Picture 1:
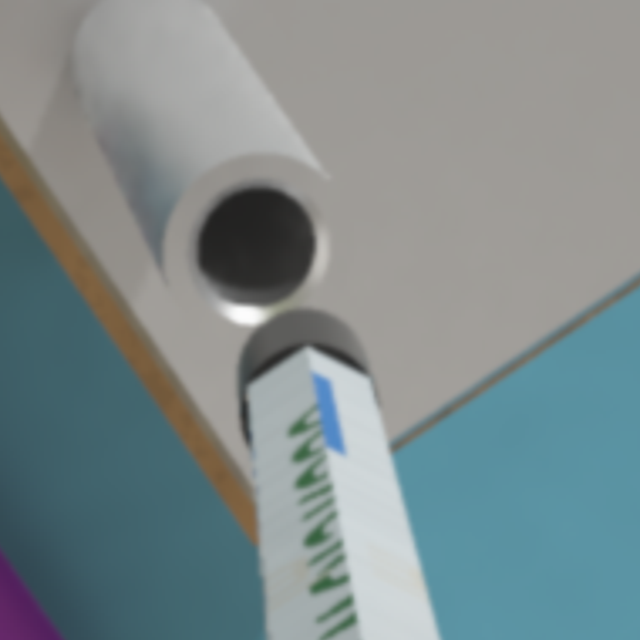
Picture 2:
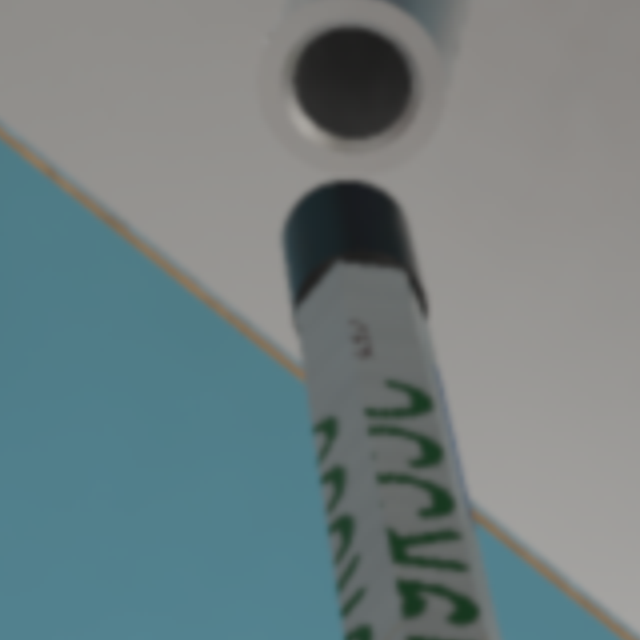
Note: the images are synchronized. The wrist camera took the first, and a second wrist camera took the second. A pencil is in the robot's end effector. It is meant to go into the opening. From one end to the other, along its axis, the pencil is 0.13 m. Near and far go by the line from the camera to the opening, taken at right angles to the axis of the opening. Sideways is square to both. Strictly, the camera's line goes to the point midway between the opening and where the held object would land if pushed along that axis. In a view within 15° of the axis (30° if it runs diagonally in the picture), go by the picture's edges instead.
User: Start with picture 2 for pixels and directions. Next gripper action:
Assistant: Swing the pencil's rear end 11 degrees left, pivoting on its leading end. Shift the pencil 2.7 mm left. Then push it straight in.
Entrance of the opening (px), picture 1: (258, 251)
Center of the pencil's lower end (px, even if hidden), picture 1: (302, 372)
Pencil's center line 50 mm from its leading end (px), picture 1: (339, 585)
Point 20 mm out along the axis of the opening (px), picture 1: (310, 341)
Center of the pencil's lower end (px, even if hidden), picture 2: (345, 232)
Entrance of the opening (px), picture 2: (351, 86)
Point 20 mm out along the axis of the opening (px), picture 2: (320, 175)
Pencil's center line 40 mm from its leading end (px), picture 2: (403, 534)
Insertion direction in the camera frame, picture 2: [0.18, -0.23, 0.96]
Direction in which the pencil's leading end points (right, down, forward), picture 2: [0.00, -0.30, 0.96]
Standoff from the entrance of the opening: 29.8 mm
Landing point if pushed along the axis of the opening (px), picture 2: (388, 93)
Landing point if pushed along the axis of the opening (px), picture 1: (225, 234)
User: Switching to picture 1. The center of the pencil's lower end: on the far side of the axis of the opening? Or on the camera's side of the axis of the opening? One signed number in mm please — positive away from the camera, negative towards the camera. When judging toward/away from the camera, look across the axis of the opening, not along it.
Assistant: -2.3
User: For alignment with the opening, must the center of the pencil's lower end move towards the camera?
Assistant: No
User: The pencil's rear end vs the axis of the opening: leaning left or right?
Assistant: Left
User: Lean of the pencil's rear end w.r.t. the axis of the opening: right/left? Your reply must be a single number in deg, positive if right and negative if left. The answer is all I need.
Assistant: -4
